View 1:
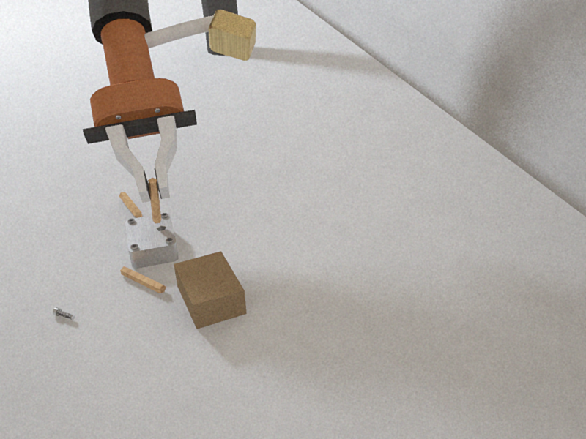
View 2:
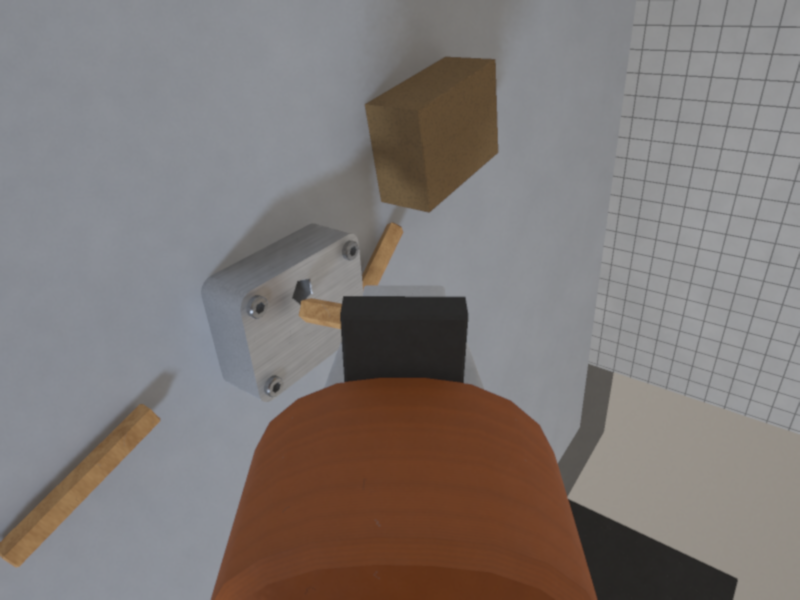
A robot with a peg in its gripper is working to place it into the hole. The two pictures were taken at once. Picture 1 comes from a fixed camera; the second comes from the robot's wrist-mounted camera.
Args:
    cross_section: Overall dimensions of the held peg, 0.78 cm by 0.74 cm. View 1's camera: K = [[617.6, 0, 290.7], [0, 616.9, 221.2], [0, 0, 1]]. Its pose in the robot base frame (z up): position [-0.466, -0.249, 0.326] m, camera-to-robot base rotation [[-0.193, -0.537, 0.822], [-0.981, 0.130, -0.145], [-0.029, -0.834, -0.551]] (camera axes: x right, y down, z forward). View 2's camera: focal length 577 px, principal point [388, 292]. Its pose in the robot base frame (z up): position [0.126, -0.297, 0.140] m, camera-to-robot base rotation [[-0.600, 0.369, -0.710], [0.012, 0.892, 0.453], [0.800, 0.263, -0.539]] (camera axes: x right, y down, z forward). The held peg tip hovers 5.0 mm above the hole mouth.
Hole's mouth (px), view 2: [302, 291]
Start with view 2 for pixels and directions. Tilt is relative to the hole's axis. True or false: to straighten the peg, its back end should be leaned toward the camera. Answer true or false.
true
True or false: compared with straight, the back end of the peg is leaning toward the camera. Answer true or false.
false
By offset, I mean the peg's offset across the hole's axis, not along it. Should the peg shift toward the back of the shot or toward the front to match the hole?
Toward the back
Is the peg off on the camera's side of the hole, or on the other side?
the camera's side
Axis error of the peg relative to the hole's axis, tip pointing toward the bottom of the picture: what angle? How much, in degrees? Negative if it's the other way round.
8.5
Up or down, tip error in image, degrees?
Down 8.5°
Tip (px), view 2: [304, 309]
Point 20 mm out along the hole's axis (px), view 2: [350, 308]
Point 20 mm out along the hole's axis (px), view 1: [158, 209]
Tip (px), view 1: [157, 221]
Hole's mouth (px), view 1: [161, 228]
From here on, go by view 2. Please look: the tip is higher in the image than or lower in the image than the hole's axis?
Lower
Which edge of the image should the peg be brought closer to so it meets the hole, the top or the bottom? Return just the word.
top
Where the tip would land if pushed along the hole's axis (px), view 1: [158, 226]
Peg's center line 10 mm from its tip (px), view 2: [331, 314]
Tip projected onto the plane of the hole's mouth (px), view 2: [293, 304]
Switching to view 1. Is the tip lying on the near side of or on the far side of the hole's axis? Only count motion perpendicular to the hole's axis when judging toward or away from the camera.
Far side
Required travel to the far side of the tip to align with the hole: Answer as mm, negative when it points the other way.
-5
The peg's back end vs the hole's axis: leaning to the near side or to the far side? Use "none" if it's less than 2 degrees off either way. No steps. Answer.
Near side
